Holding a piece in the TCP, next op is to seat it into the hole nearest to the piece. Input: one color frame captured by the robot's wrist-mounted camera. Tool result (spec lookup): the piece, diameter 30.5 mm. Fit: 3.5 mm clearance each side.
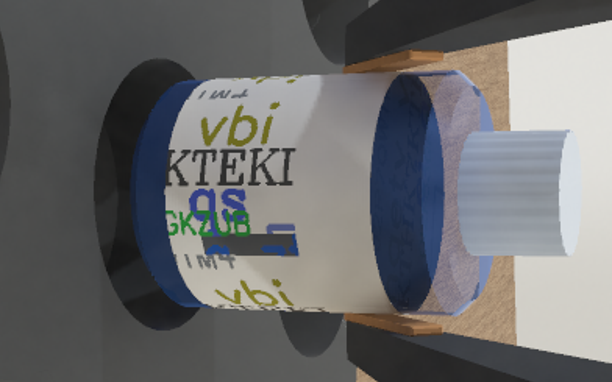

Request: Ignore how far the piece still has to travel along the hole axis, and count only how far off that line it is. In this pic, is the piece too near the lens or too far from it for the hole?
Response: Too near
